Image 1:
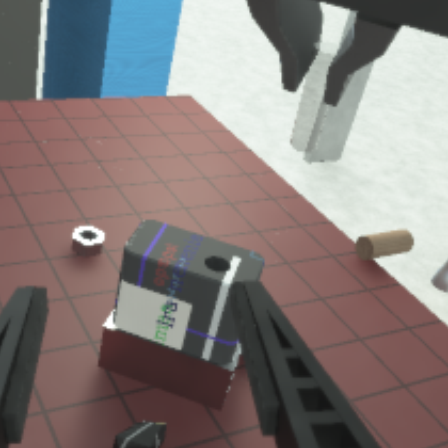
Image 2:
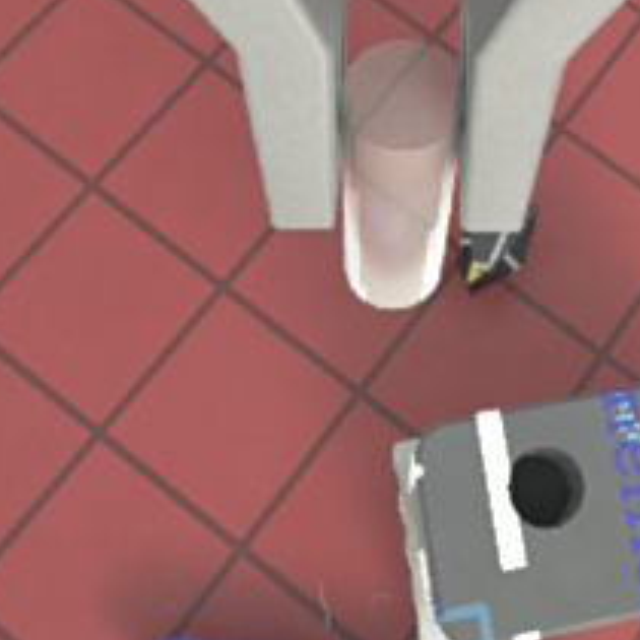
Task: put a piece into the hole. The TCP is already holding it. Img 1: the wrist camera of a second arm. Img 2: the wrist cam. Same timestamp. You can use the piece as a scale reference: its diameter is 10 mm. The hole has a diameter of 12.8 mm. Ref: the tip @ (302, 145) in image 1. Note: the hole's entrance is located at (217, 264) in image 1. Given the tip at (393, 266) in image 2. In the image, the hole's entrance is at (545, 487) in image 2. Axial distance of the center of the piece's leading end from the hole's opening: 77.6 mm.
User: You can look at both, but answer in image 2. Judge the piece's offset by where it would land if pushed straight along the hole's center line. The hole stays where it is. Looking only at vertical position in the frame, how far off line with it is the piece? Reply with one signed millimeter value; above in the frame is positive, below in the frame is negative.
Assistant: +17.6 mm
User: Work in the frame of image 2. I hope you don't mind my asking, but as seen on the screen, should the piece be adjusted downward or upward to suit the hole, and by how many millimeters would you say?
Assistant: Downward, 17.6 mm
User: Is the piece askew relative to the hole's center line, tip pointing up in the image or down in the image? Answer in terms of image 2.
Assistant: down
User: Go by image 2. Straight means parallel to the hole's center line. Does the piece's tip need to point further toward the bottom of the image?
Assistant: No
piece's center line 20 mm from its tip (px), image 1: (315, 97)
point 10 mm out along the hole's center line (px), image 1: (222, 246)
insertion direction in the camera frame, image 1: [-0.15, 0.81, 0.57]
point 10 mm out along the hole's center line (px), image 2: (553, 483)
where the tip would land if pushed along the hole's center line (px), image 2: (391, 373)
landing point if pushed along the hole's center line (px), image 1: (253, 305)
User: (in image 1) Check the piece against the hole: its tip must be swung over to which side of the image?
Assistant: Left
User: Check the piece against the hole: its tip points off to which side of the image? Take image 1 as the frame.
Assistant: Right
